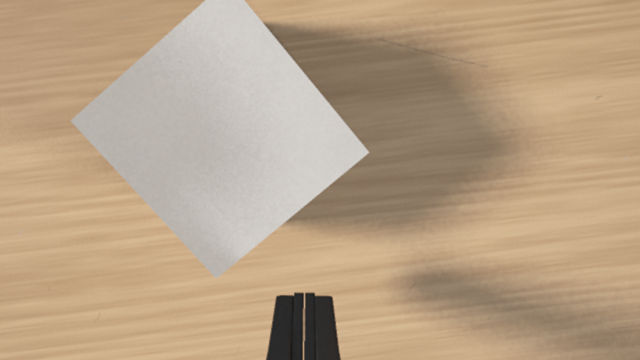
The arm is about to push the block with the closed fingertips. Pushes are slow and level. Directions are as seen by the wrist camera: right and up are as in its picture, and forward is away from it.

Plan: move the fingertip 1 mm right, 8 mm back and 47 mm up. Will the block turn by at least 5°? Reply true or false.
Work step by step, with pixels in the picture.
The push goes from (304, 311) to (308, 72).
In the picture, it goes mostly up.
The center of mass is at (238, 129). Projected to the push's height, it's at (234, 131).
The push's line passes right of the center of mass.
Pushing up, right of the center of mass, turns it counterclockwise.
Answer: true

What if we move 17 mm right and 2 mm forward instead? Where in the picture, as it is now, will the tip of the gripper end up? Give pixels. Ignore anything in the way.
(388, 308)
